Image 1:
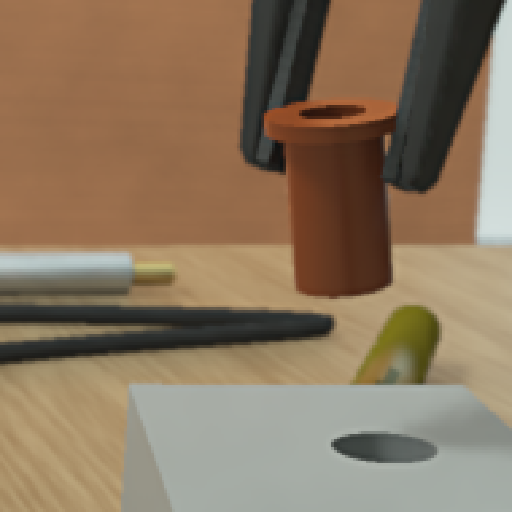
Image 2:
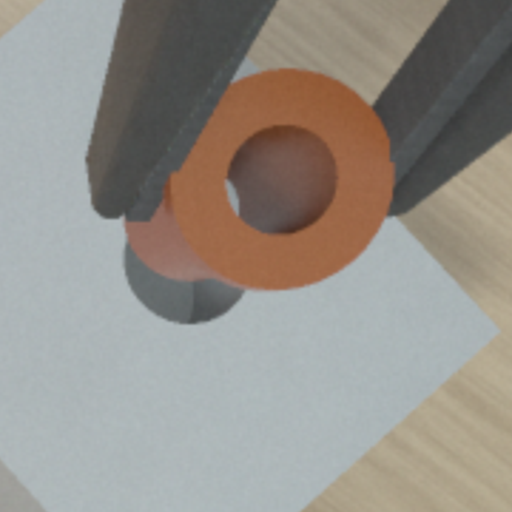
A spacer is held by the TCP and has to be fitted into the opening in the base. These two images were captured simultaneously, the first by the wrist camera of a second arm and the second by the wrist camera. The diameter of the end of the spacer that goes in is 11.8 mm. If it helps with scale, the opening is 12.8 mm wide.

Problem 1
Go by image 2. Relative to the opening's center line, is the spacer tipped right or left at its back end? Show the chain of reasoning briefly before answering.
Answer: Tip at x=192, y=212
20 mm back along its center line: x=277, y=181
If it were straight, that would be at x=295, y=135
The difference has a component of 17.7 px left
At about 13.56 px/mm, that's 17.7 / 13.56 = 1.3 mm
Its back end leans asin(1.3 / 20) = 4° that way, so its tip points right
Answer: left

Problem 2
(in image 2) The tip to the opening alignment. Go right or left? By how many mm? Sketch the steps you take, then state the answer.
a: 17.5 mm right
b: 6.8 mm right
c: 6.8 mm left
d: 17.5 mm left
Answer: Tip at x=192, y=212, opening at x=188, y=260
Gap along the axis ≈ 19.1 mm
Pushed straight in, it lands at x=119, y=266
Its miss has a component of 68.7 px left
Scale that way ≈ 10.06 px/mm
Offset = 68.7 / 10.06 = 6.8 mm
Answer: b

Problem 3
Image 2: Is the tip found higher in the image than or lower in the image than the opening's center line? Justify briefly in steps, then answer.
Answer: Tip at x=192, y=212, opening at x=188, y=260
Gap along the axis ≈ 19.1 mm
Pushed straight in, it lands at x=119, y=266
Its miss has a component of 6.3 px down in the image
Scale that way ≈ 9.91 px/mm
Offset = 6.3 / 9.91 = 0.6 mm
Answer: lower

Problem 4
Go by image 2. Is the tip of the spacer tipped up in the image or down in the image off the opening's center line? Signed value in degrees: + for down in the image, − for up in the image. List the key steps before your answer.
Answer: Tip at x=192, y=212
20 mm back along its center line: x=277, y=181
If it were straight, that would be at x=295, y=135
The difference has a component of 44.9 px down in the image
At about 13.3 px/mm, that's 44.9 / 13.3 = 3.4 mm
Its back end leans asin(3.4 / 20) = 10° that way, so its tip points up in the image
Answer: -10
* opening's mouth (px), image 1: x=384, y=447
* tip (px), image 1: x=344, y=282
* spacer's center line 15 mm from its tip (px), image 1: x=336, y=161
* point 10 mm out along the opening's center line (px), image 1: x=391, y=366
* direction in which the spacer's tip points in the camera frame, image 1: [0.04, 0.97, 0.23]
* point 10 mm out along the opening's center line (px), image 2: x=228, y=233
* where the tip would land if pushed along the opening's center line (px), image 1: x=332, y=438

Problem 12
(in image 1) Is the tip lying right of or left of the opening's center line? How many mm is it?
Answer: 6.4 mm left

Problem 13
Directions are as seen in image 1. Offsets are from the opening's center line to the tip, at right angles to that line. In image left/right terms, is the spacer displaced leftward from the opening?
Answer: Yes

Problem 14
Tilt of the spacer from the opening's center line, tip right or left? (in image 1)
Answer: right

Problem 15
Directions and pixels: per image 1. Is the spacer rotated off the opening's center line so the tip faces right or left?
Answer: right
